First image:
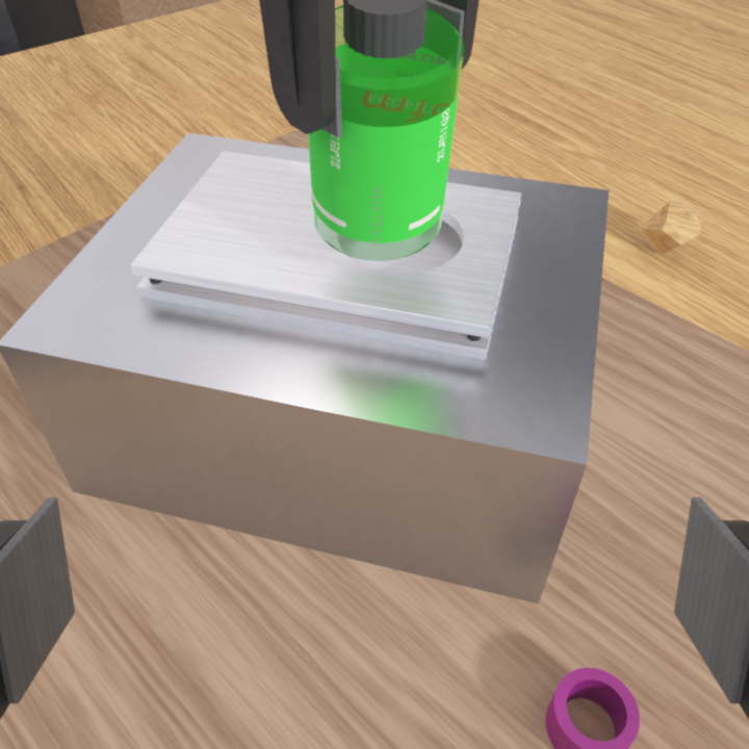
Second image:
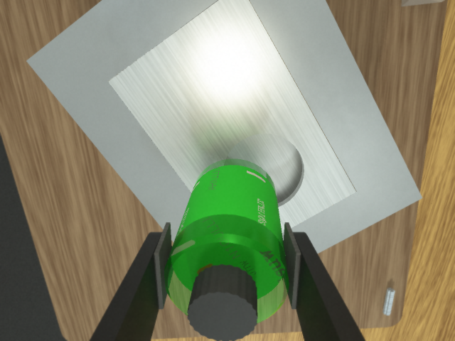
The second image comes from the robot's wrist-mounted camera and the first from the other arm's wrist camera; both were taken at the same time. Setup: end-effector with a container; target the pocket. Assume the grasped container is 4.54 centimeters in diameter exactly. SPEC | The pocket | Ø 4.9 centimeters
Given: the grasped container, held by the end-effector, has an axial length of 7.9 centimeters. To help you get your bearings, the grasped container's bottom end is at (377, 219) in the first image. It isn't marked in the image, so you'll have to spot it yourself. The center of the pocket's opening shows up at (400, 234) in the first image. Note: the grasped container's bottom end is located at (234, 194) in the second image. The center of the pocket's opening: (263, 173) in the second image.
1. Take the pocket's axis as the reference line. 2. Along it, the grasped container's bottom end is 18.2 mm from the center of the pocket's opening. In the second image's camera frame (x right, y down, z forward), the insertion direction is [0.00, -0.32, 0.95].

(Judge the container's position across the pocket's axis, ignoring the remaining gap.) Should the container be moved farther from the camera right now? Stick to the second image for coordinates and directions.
No

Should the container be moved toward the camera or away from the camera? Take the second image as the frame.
toward the camera

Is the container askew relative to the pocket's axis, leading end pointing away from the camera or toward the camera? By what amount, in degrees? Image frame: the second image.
Toward, 6°

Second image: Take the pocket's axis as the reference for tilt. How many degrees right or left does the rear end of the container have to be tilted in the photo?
5° right.

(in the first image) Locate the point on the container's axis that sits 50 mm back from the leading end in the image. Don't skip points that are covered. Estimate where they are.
(381, 92)

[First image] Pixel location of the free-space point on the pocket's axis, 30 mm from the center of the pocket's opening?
(402, 165)

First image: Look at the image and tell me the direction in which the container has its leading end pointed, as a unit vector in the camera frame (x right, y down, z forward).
[-0.02, 0.59, 0.81]

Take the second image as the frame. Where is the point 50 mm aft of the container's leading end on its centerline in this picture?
(228, 256)

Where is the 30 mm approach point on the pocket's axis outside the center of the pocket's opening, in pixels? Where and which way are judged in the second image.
(270, 192)

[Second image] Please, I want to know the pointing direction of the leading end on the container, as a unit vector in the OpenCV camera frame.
[0.07, -0.43, 0.90]

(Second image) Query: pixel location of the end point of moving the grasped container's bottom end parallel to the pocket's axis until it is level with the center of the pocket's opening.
(233, 183)

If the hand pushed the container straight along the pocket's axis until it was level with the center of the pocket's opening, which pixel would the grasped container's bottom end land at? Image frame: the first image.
(377, 260)
